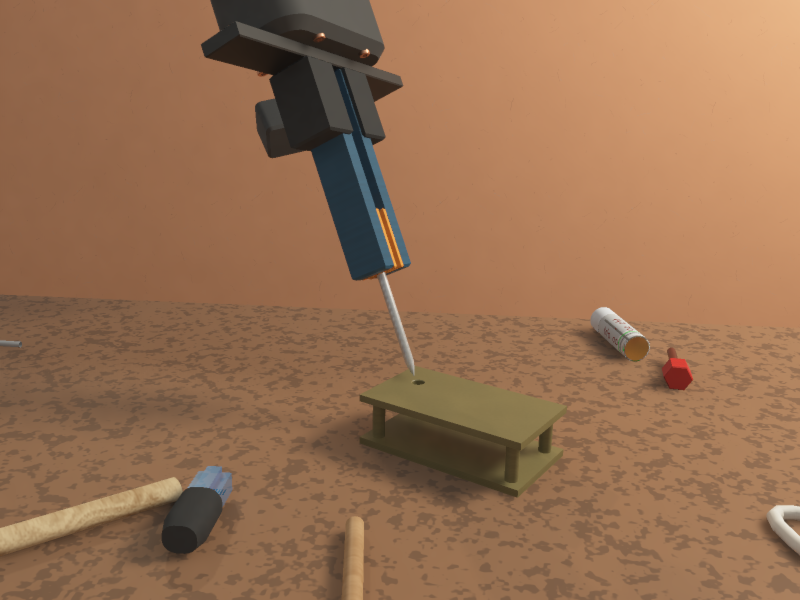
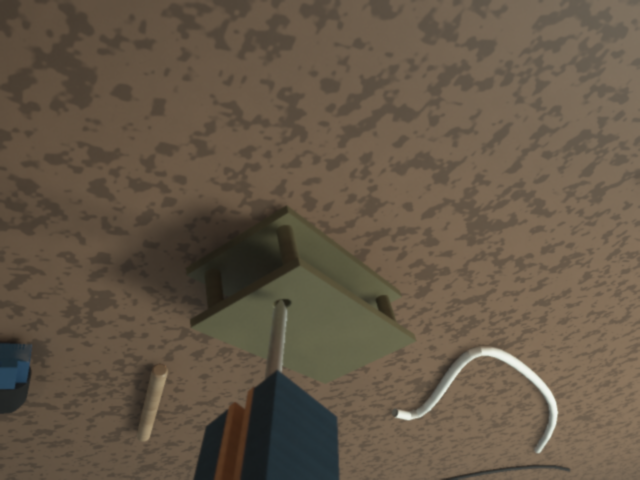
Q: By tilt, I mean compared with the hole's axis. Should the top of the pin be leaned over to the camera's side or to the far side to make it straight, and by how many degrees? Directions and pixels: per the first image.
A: To the camera's side, 21 degrees.
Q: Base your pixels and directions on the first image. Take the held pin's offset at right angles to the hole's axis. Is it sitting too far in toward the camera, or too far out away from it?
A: Too far out away from it
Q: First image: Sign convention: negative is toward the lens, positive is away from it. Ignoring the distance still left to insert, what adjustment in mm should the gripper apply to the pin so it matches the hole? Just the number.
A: -4
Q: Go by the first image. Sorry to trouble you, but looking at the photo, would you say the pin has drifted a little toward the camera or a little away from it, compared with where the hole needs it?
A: away
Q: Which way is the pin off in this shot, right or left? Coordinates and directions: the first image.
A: It's off to the left.
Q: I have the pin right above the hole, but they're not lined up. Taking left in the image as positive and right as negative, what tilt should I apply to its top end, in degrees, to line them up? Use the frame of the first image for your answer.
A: -19°
